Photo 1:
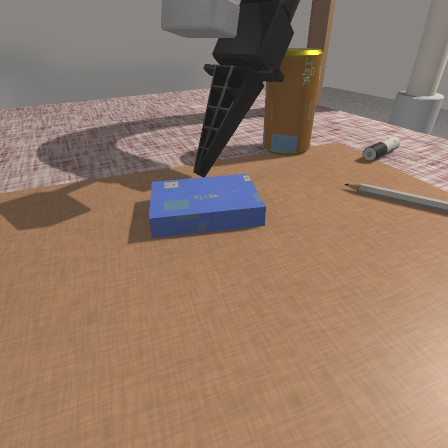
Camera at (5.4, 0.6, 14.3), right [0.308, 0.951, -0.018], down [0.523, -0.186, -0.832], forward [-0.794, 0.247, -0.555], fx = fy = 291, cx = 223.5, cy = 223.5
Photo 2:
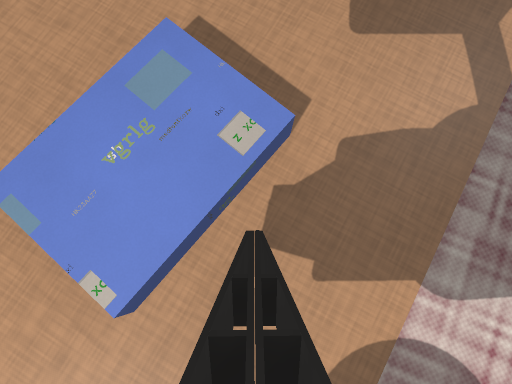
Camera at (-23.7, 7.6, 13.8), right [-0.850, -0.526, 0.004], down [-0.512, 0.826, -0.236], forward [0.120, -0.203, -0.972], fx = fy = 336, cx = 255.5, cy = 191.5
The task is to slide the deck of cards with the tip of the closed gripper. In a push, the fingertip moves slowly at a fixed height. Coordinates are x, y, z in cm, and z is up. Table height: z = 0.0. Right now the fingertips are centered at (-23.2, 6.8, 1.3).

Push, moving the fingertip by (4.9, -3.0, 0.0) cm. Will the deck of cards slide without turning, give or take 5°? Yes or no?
No
